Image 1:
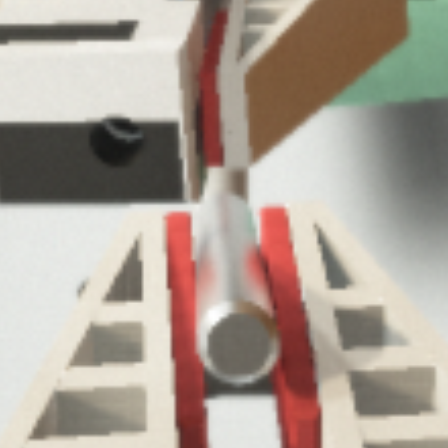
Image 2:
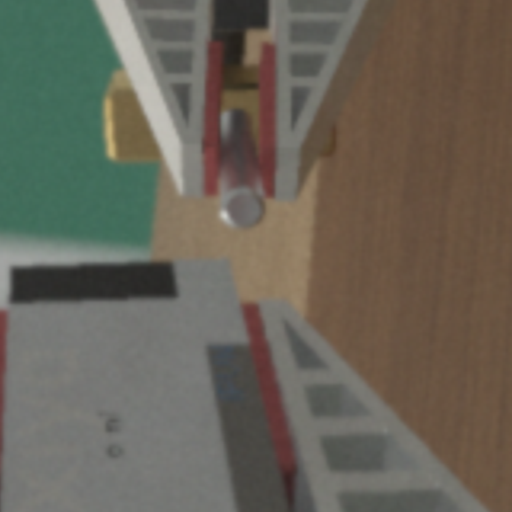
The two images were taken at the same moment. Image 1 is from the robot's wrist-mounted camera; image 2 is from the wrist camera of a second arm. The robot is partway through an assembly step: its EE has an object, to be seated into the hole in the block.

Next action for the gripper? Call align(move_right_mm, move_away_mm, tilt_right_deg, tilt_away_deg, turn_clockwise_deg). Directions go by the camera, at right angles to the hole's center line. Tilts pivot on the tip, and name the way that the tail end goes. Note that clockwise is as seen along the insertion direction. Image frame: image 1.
align(-14.3, 5.4, -2, 18, 0)
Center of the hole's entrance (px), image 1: (117,141)
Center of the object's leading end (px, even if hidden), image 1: (223,220)
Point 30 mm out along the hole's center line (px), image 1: (64,268)
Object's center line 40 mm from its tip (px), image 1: (237,334)
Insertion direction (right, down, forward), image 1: [0.14, -0.25, 0.96]
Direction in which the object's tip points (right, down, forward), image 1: [0.02, 0.03, 1.00]
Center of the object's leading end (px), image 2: (243,210)
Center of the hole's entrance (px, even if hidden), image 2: (148,312)
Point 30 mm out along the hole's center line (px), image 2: (130,174)
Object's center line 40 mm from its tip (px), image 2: (236,128)
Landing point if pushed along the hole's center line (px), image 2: (270,308)
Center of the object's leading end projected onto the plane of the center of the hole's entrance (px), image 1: (240,139)
